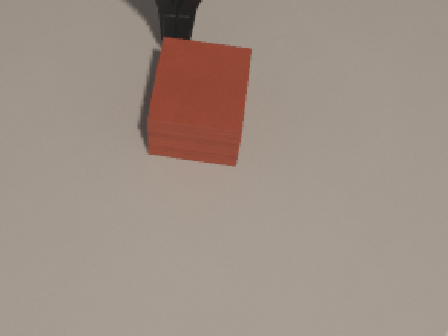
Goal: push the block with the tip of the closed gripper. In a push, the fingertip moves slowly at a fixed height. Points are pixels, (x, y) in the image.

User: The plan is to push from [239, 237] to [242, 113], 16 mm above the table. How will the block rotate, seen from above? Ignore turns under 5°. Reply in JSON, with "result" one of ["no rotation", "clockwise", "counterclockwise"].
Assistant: {"result": "counterclockwise"}
